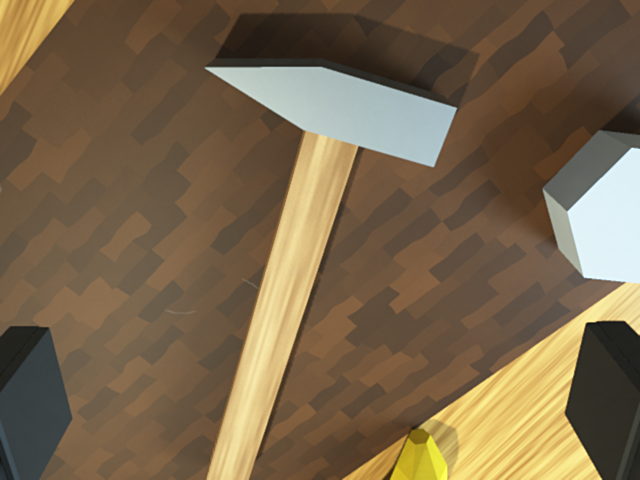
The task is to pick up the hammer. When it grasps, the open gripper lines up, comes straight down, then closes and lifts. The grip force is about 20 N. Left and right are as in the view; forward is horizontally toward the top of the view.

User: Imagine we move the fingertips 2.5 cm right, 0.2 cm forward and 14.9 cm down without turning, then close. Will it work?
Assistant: Yes
